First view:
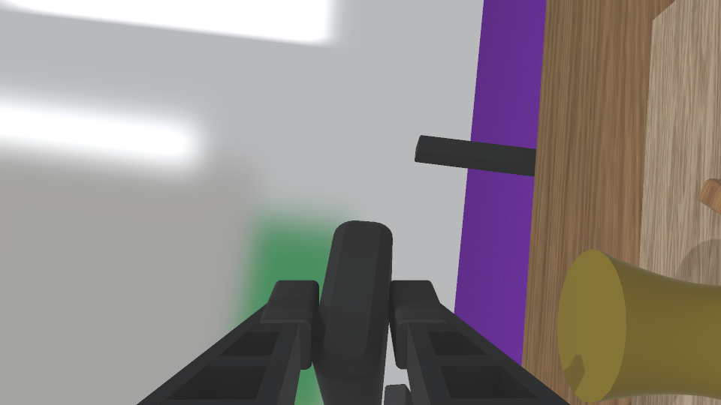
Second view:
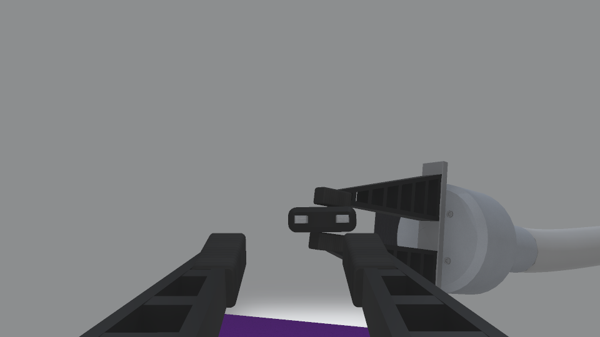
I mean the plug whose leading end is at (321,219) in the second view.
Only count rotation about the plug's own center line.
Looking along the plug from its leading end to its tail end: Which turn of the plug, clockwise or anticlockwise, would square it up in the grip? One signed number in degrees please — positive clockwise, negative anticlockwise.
8
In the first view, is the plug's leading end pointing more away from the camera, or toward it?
Away
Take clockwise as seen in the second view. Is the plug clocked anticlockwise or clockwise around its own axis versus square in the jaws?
Anticlockwise
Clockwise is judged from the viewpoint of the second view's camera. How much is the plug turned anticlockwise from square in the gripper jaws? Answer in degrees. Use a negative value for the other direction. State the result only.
8
